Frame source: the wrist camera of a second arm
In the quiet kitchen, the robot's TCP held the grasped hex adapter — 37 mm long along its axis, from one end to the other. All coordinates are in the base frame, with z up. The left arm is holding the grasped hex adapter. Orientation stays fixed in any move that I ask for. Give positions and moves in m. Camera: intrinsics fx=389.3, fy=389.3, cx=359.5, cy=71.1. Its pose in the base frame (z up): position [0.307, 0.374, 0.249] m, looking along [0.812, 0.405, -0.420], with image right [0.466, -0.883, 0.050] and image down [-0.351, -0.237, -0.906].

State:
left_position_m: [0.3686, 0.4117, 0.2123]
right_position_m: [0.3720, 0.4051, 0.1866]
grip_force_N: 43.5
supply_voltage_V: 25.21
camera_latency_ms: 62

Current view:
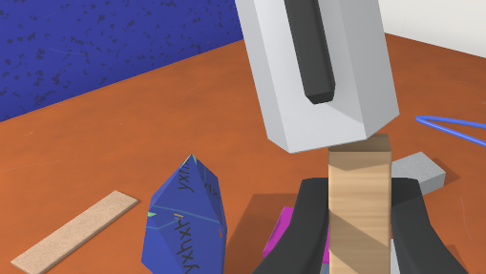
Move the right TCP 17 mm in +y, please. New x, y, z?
[0.3720, 0.4221, 0.1866]
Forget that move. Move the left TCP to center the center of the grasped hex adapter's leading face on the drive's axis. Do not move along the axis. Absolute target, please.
[0.3715, 0.4070, 0.2125]
